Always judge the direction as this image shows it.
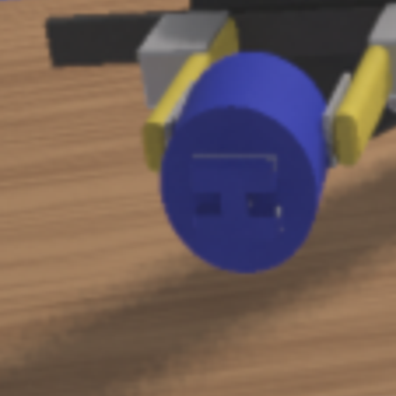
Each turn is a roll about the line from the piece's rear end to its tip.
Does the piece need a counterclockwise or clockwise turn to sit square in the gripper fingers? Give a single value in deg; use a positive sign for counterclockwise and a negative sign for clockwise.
4

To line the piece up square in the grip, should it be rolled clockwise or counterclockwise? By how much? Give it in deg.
counterclockwise, 4°
